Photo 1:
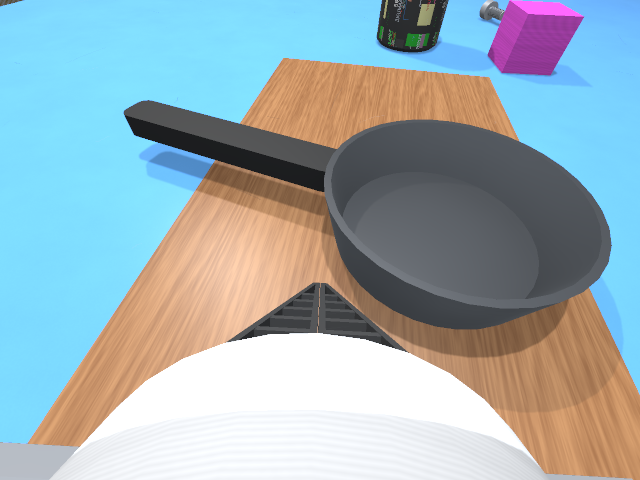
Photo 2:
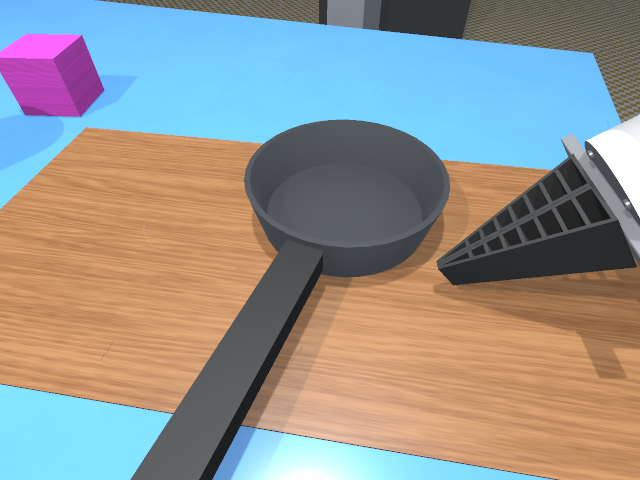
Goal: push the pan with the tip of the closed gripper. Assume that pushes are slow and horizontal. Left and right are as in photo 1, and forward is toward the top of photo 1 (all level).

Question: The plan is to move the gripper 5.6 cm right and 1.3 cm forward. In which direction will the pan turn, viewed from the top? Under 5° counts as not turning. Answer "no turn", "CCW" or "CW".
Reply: CCW
